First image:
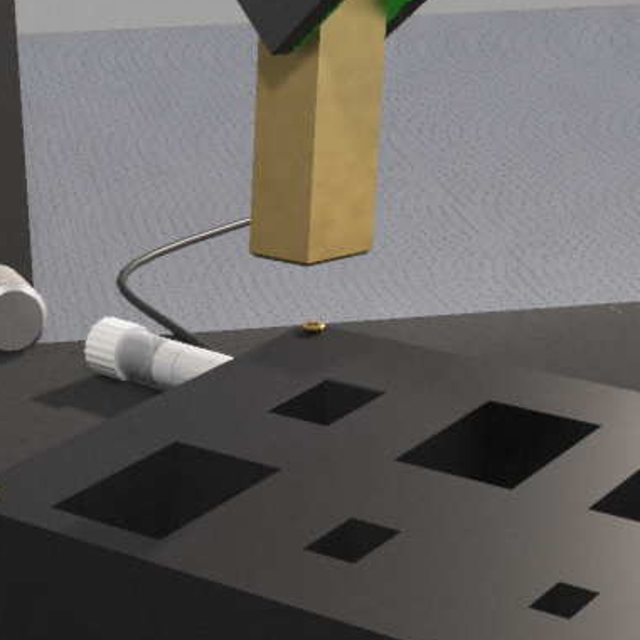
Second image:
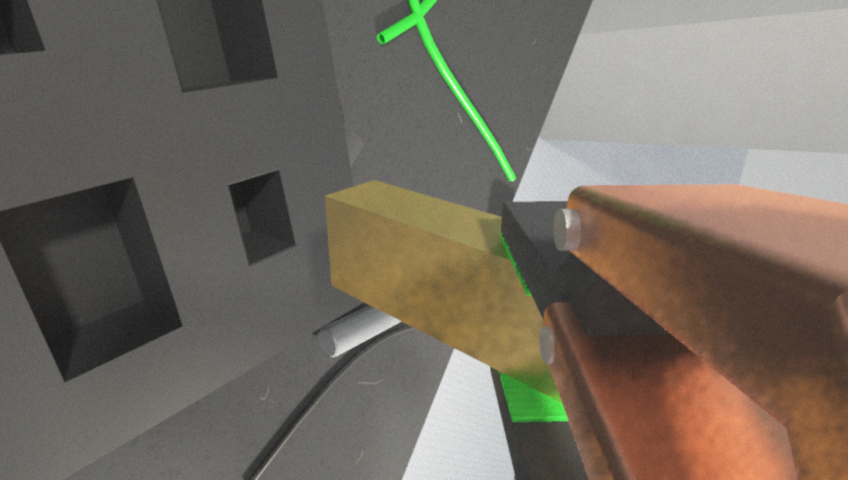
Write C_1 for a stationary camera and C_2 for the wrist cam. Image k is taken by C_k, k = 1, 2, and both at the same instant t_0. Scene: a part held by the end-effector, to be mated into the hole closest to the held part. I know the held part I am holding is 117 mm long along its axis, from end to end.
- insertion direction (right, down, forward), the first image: [0.02, 0.92, 0.39]
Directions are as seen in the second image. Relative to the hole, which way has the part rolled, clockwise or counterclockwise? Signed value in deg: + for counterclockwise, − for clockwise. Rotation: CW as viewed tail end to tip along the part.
-3
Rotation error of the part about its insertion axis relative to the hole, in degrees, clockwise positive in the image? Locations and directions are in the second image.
+3
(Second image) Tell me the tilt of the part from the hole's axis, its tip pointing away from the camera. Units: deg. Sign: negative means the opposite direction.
-4
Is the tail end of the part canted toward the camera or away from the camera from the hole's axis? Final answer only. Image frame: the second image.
away
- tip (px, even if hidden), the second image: [350, 231]
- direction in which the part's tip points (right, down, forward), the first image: [-0.04, 0.95, 0.30]
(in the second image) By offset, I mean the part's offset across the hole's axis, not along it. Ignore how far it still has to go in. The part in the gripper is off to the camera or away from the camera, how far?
Away from the camera, 3.6 mm.
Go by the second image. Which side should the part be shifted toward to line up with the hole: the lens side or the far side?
the lens side
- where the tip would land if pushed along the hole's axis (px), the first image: [311, 397]
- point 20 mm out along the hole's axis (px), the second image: [301, 226]
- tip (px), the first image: [310, 255]
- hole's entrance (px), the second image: [265, 217]
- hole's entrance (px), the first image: [325, 401]
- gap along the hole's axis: 37.1 mm
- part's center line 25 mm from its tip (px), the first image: [316, 152]
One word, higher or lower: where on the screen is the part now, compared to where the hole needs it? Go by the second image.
higher
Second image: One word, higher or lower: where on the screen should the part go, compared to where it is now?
lower
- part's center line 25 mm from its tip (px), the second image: [417, 258]
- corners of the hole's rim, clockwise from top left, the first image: [265, 410], [325, 378], [384, 392], [326, 425]
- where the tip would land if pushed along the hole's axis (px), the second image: [276, 213]
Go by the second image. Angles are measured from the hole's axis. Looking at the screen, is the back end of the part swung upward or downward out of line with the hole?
downward
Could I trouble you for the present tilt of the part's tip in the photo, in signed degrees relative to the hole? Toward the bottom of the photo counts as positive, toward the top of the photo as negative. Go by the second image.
-5°
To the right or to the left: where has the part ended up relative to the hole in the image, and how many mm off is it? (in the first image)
To the left, 3.5 mm
